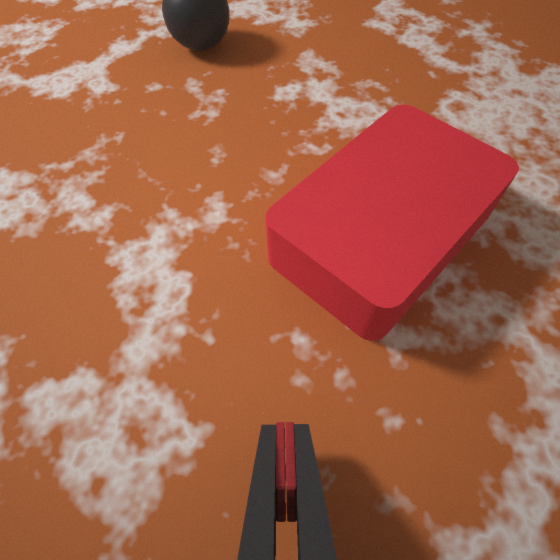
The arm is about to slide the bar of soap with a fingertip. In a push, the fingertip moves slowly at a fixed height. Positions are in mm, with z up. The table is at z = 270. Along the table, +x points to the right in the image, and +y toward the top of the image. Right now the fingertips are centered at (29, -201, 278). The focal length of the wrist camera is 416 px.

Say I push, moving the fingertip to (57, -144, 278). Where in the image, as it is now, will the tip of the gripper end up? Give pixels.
(365, 264)

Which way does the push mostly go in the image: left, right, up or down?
up

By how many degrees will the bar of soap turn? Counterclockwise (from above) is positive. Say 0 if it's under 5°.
0

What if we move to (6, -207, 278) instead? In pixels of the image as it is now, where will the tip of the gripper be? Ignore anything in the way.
(199, 462)

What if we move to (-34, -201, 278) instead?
(60, 437)

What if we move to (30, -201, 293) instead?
(287, 425)

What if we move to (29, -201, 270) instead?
(285, 442)
